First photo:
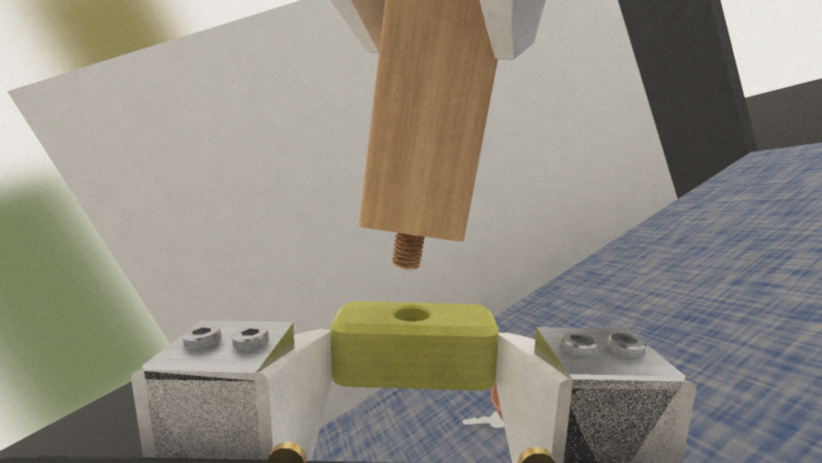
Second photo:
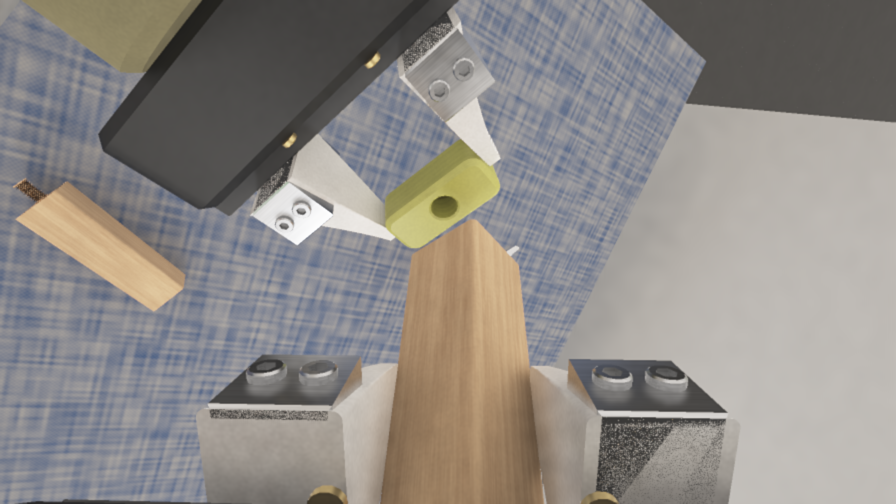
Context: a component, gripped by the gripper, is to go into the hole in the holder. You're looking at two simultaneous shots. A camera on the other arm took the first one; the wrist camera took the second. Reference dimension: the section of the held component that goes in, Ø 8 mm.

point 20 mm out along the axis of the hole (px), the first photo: (413, 237)
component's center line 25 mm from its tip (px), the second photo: (465, 291)

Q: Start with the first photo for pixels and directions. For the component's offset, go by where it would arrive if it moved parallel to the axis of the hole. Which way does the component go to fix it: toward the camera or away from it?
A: Toward the camera, 7.0 mm.

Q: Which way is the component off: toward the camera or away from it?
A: Away from the camera, 7.0 mm.

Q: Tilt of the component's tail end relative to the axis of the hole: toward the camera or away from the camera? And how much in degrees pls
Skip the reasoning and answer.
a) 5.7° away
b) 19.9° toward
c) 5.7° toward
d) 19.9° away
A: c
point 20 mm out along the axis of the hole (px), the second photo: (452, 245)

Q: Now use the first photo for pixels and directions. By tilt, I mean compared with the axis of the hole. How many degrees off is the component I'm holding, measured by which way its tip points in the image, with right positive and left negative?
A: -7.4°
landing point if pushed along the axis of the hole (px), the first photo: (405, 302)
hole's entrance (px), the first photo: (411, 312)

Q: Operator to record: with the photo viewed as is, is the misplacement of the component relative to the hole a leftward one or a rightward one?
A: Leftward

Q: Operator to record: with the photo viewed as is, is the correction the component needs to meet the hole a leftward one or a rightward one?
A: Rightward
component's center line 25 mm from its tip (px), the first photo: (419, 172)
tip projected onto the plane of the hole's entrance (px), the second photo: (460, 216)
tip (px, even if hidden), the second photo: (465, 236)
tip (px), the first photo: (405, 264)
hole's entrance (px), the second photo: (444, 208)

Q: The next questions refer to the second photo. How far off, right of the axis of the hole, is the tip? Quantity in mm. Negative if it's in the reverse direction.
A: 4.9
